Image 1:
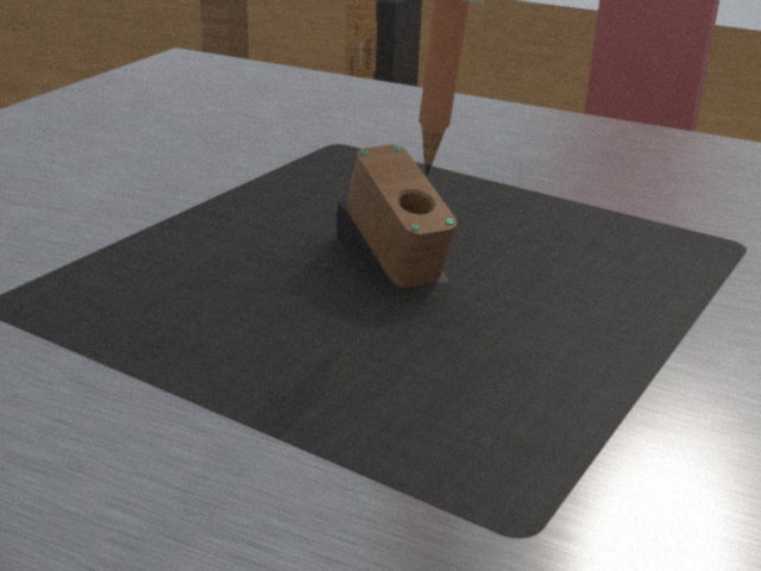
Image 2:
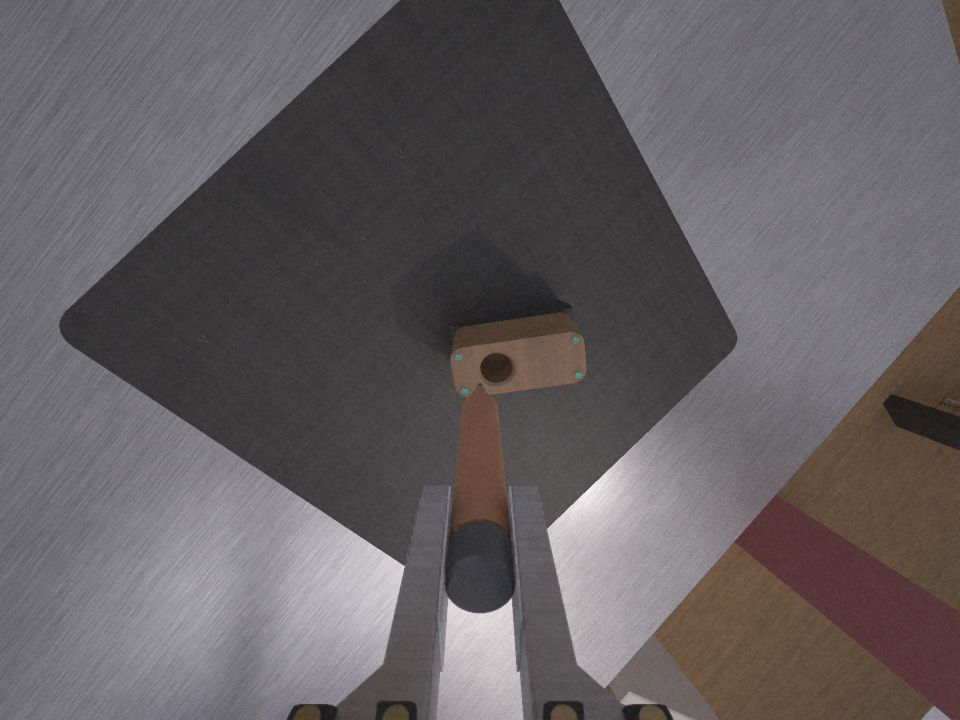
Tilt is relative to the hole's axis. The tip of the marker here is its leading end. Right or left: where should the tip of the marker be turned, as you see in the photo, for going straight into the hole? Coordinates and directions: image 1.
left
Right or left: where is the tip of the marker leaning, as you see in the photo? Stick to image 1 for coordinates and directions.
right
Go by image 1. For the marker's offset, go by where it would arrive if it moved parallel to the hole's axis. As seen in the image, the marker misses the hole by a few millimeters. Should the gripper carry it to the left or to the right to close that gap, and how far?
To the left, 1.9 mm
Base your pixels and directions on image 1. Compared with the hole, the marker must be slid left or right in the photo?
Left
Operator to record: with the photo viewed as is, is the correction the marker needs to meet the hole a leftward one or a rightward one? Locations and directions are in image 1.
Leftward
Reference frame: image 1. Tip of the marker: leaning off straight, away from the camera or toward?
Away
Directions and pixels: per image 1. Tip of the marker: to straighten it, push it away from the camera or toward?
Toward
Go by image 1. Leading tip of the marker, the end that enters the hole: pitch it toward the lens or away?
Toward the lens
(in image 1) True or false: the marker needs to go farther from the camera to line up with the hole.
True
